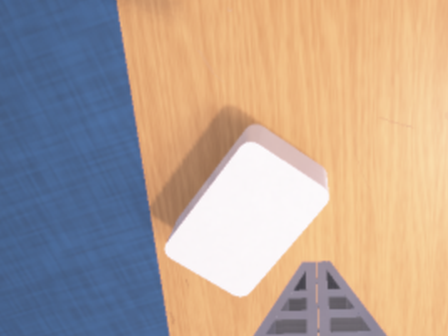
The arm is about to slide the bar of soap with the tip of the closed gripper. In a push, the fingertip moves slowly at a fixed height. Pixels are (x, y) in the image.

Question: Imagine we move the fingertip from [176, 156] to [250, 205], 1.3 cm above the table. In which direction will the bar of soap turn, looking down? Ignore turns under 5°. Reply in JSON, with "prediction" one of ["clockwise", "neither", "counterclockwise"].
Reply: {"prediction": "clockwise"}
